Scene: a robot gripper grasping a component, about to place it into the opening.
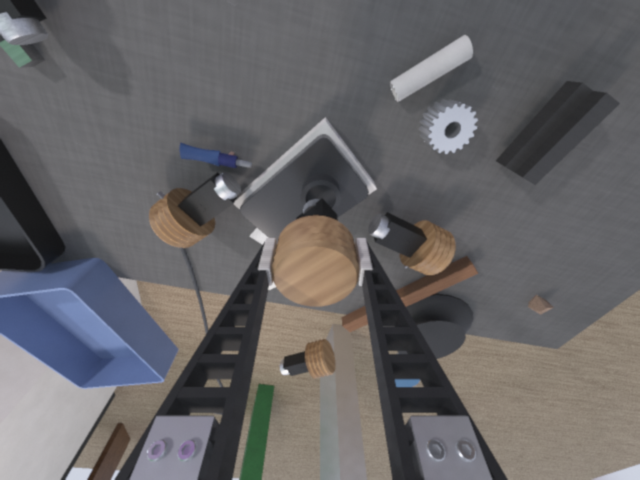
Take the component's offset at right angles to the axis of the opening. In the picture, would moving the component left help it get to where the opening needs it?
No
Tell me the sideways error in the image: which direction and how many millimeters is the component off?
Left, 3 mm
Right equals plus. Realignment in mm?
3 mm
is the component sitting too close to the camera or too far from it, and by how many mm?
too far from the camera, 4 mm
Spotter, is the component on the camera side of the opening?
No
